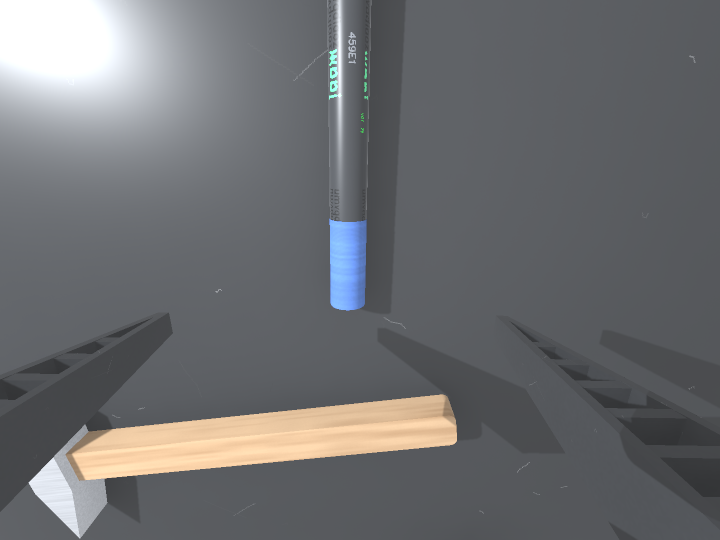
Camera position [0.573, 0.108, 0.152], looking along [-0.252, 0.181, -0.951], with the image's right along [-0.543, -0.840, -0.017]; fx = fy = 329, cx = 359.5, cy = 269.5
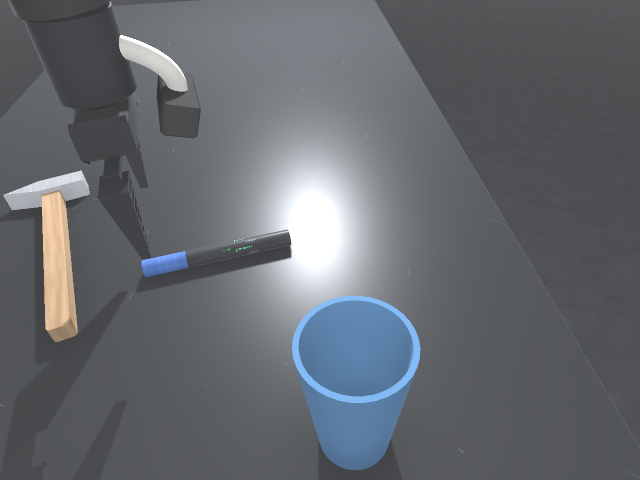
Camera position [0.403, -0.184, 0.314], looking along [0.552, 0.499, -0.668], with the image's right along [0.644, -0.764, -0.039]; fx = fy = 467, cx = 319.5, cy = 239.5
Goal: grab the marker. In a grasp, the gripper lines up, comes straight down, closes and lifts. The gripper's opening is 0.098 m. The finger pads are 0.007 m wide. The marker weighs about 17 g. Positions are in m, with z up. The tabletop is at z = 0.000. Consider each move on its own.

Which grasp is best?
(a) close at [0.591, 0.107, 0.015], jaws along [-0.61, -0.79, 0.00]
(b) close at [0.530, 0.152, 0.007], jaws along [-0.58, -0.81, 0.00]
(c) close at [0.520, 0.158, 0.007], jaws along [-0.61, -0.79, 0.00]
(b)

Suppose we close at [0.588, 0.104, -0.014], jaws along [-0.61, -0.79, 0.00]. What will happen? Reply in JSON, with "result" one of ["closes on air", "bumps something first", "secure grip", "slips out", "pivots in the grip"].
{"result": "bumps something first"}

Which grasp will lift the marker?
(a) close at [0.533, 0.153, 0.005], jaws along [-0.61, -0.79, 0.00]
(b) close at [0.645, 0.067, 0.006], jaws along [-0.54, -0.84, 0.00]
(a)

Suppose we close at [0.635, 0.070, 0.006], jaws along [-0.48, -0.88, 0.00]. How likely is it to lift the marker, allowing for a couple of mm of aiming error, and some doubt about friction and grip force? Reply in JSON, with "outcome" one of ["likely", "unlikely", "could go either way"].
{"outcome": "likely"}
